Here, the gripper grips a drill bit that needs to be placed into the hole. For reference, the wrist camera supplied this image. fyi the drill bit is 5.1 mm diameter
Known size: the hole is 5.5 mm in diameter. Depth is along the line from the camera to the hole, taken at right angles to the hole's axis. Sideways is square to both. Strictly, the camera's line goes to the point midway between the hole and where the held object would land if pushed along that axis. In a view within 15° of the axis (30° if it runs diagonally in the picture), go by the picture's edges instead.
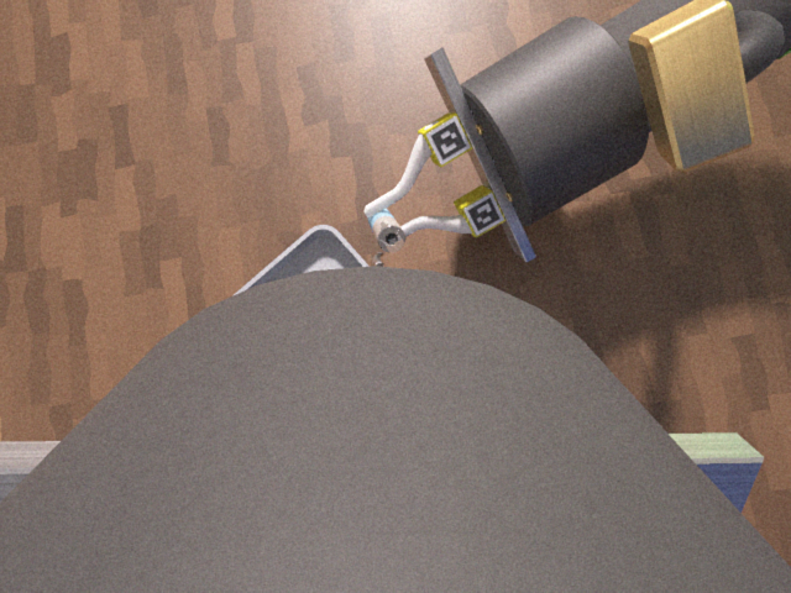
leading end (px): (377, 254)
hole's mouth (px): (391, 239)
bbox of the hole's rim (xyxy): [385, 233, 398, 245]
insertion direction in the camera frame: [-0.16, -0.37, 0.91]
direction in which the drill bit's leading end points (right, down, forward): [-0.04, -0.38, 0.93]
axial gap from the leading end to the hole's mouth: 11.7 mm
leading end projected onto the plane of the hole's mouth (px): (374, 246)

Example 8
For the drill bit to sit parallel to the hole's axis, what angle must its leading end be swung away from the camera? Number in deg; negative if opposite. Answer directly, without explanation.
-3.2

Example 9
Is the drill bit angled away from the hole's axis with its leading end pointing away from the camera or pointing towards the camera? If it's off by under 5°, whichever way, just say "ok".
ok

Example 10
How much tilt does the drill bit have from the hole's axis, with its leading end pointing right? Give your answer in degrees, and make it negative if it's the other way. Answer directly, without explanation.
6.3
